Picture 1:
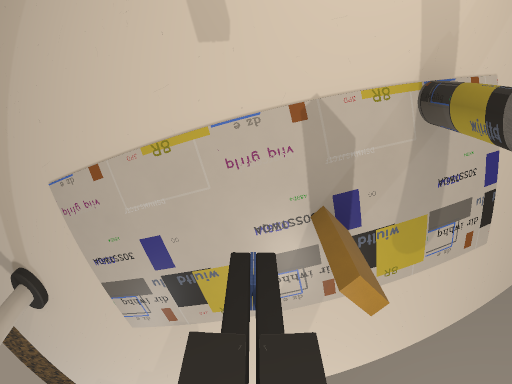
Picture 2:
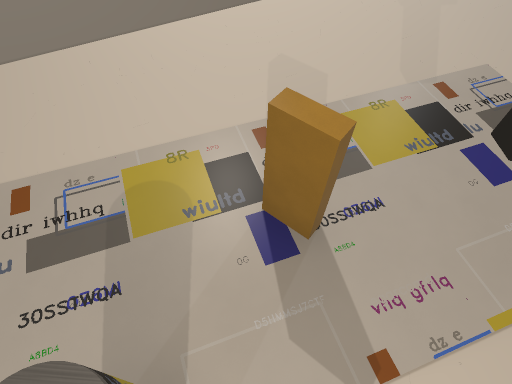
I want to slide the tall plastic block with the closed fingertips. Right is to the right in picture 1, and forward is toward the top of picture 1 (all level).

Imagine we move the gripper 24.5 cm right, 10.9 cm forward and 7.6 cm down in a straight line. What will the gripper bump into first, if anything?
The can
